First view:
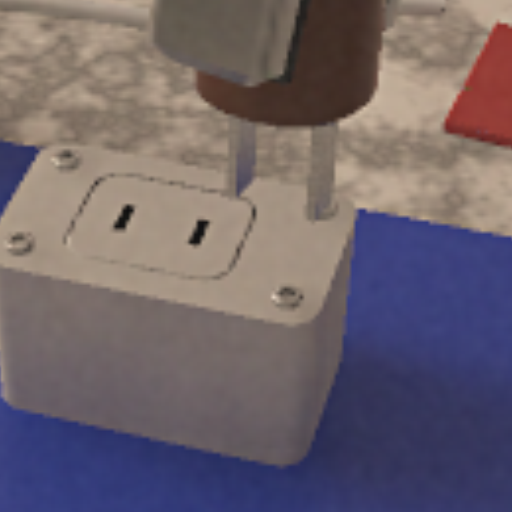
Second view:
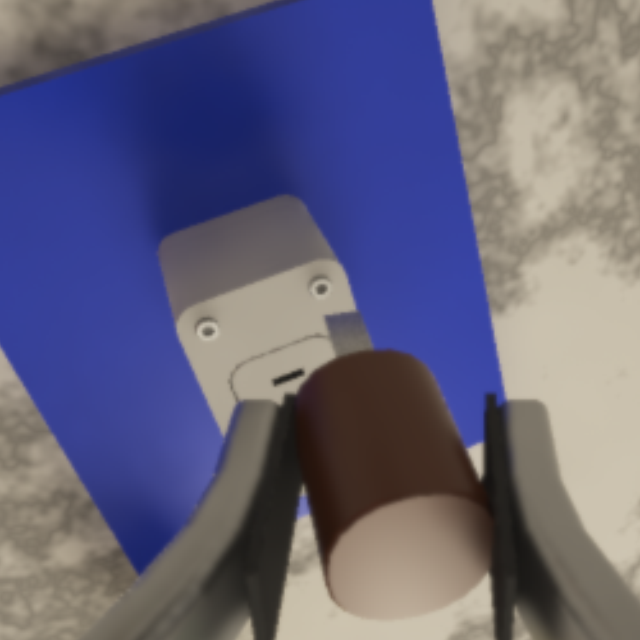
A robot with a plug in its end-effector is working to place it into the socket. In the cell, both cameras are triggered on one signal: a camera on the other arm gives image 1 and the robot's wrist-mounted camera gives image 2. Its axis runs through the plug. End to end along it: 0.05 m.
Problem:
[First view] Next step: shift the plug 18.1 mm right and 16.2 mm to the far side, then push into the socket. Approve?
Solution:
No. That move goes the wrong way. Swing the plug's rear end 6° to the near side, pivoting on its tip. Twist it 11° counterclockwise, as seen from its rear end. Move the plug 18.1 mm left and 16.2 mm to the far side. Then slide it straight in.
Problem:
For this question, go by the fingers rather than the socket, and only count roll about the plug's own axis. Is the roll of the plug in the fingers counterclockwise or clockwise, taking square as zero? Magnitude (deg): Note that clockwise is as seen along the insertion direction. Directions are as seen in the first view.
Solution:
0°
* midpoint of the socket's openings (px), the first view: [161, 225]
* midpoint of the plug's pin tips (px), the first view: [279, 201]
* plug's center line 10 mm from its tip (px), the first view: [282, 139]
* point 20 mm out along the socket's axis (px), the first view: [159, 119]
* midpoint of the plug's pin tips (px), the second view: [343, 344]
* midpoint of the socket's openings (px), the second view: [296, 400]
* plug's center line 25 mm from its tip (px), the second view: [373, 436]
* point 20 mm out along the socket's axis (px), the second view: [321, 461]
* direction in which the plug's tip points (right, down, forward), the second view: [-0.24, -0.56, 0.79]
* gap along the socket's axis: 17.6 mm
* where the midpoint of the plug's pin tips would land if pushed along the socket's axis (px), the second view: [318, 297]
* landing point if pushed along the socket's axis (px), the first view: [274, 293]
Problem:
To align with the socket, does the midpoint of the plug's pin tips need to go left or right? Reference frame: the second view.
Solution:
left
